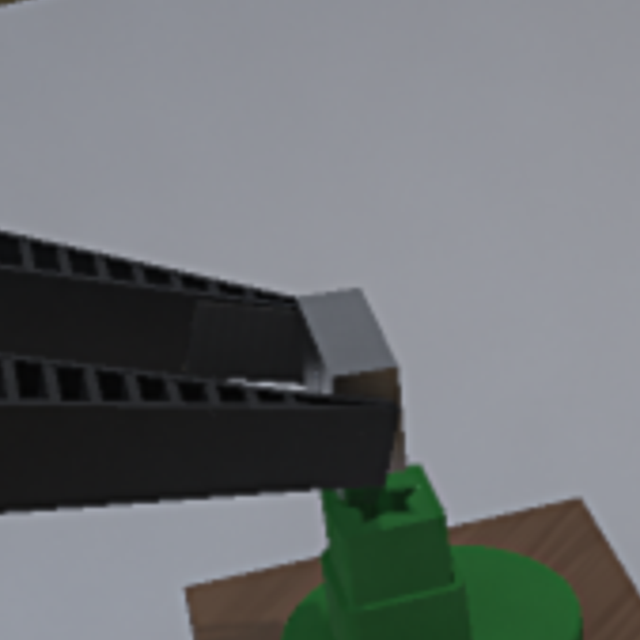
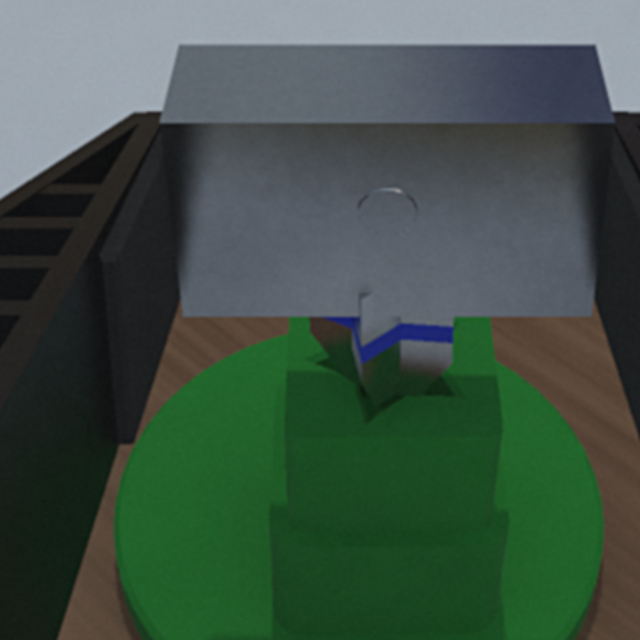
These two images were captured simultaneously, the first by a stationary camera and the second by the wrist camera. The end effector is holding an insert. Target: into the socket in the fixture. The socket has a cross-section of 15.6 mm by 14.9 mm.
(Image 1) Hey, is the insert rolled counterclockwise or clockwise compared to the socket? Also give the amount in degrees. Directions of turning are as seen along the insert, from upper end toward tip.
2° clockwise
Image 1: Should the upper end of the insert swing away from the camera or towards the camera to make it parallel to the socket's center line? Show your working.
If it were straight, the insert would be seen about 60° from end-on
It's seen about 62° from end-on
Its upper end leans 62 - 60 = 2° away from the camera, so its tip points towards the camera
So: towards
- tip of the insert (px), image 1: [360, 498]
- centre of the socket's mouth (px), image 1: [381, 499]
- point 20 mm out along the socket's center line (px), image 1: [368, 411]
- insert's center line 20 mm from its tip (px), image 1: [352, 408]
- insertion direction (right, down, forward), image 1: [0.13, 0.90, 0.42]
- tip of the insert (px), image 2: [387, 380]
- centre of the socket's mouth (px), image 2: [391, 359]
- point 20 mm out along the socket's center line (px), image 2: [397, 219]
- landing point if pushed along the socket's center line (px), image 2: [387, 386]
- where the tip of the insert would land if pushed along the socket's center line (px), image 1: [361, 502]
